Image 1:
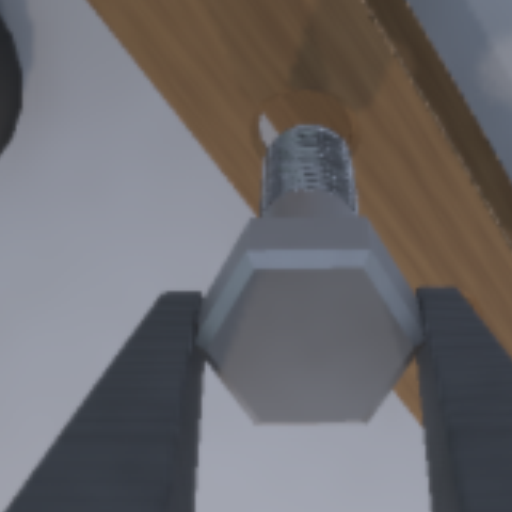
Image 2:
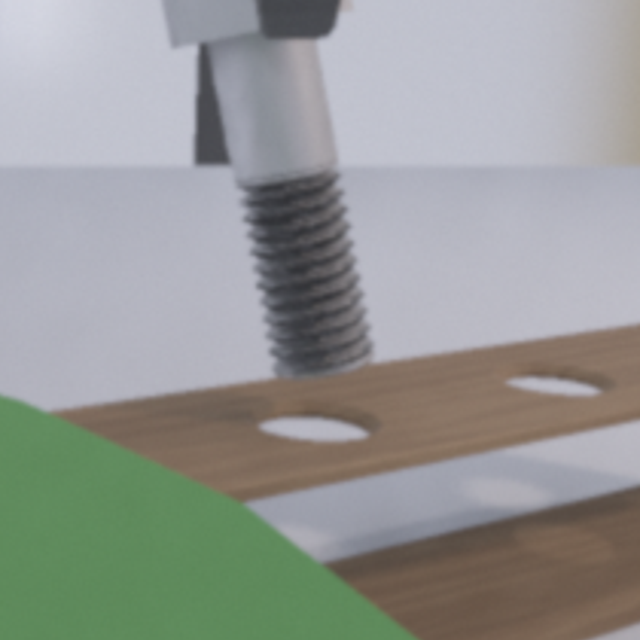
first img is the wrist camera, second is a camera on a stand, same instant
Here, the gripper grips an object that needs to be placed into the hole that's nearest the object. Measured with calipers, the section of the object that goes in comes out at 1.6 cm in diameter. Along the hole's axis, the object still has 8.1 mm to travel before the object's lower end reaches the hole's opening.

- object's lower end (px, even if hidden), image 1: [308, 164]
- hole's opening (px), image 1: [305, 133]
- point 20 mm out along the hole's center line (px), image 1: [300, 198]
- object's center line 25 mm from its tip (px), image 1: [308, 223]
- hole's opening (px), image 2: [313, 419]
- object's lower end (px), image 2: [324, 365]
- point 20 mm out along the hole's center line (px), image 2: [321, 288]
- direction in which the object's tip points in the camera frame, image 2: [0.21, 0.97, 0.12]
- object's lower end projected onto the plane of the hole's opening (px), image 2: [321, 418]
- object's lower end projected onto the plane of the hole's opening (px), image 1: [309, 139]
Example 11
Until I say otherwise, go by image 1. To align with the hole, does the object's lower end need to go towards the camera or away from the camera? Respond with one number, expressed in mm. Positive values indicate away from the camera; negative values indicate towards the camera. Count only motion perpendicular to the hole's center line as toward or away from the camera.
-1
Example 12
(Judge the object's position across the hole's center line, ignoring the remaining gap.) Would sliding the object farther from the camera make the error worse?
Yes
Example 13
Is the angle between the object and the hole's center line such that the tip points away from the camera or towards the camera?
away
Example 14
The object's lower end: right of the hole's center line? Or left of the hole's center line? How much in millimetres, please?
1 mm right
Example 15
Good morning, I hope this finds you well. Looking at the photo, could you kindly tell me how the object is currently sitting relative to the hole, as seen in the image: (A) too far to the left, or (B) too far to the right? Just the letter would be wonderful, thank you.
B
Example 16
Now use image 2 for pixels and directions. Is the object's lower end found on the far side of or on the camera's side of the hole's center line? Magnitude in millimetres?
1 mm to the far side
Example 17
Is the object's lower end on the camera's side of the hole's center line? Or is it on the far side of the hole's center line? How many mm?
1 mm to the far side
